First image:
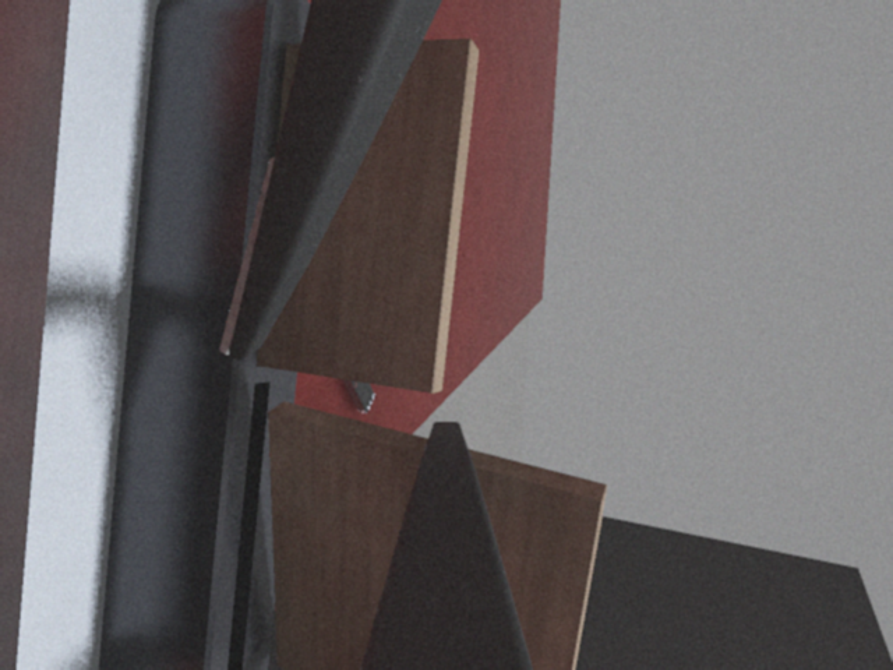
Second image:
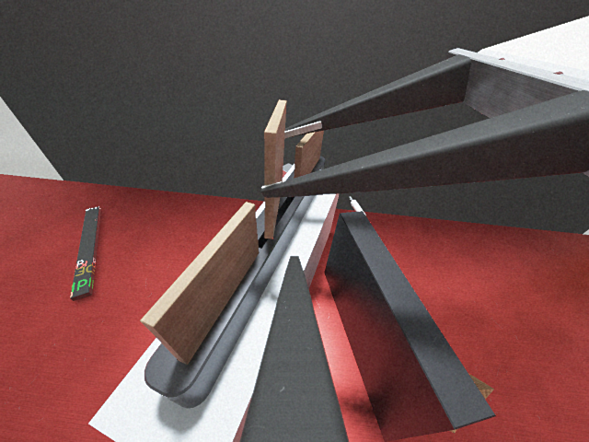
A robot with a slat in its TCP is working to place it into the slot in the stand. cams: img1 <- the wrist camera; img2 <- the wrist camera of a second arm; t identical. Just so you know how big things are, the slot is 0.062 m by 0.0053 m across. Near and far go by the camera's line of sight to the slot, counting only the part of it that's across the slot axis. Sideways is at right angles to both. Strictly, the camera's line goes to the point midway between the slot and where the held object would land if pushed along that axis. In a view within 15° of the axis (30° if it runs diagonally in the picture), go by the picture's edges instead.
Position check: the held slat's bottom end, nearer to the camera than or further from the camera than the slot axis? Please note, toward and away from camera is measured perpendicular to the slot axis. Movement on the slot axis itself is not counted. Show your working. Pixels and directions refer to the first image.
The first image: leading end at (279, 542), slot at (247, 536)
The second image: leading end at (274, 207), slot at (278, 216)
Let g be the gap along the axis, d the offset away from the first image's camera, and s the offset downward in the first image
s ≈ -0.3 mm
In the first image it looks 6.4 mm out along the axis: 0.85 g + 0.53 d = 6.4
In the second image it looks -2.7 mm across the axis (right is positive): -0.68 d + 0.74 s = -2.7
Solving: g = 5.3 mm, d = 3.6 mm
So: Further
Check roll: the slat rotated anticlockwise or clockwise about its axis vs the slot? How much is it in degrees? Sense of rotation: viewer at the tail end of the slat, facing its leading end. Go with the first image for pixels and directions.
18 degrees anticlockwise
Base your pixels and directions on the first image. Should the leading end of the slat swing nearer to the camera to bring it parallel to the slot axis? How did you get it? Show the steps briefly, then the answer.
If it were straight, the slat would be seen about 61° from end-on
It's seen about 63° from end-on
Its tail end leans 63 - 61 = 2° further from the camera, so its leading end points nearer to the camera
So: No
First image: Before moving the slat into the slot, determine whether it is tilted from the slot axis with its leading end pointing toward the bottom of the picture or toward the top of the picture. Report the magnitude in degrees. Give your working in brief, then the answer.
Leading end at (279, 542)
50 mm back along its center line: (517, 623)
If it were straight, that would be at (520, 603)
The difference has a component of 19.4 px toward the bottom of the picture
At about 6.03 px/mm, that's 19.4 / 6.03 = 3.2 mm
Its tail end leans asin(3.2 / 50) = 4° that way, so its leading end points toward the top of the picture
So: 4 degrees up
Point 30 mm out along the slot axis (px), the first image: (384, 571)
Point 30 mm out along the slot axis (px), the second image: (279, 179)
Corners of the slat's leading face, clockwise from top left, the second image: (276, 185), (282, 185), (273, 239), (264, 238)
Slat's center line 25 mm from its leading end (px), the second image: (275, 175)
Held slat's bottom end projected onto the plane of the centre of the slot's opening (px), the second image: (274, 213)
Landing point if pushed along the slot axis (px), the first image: (257, 536)
